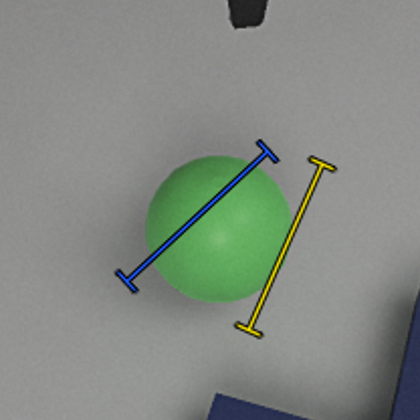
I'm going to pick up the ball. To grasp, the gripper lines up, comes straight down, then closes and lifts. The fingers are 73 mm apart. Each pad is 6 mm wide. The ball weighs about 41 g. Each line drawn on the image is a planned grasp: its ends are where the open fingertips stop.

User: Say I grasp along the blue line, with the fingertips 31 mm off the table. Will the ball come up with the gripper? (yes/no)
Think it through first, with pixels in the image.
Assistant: Open fingertips: (126, 281) and (267, 151)
Way in: clear.
The fingers overlap it by 20 mm from their tips.
Width at the pads: 47 mm
Once gripped, the pads press on it about 15° from head-on.
Weight: about 41 g
Center of mass: (218, 229), 7 mm horizontally from the middle of where it's gripped
The pads can hold that.
Answer: yes
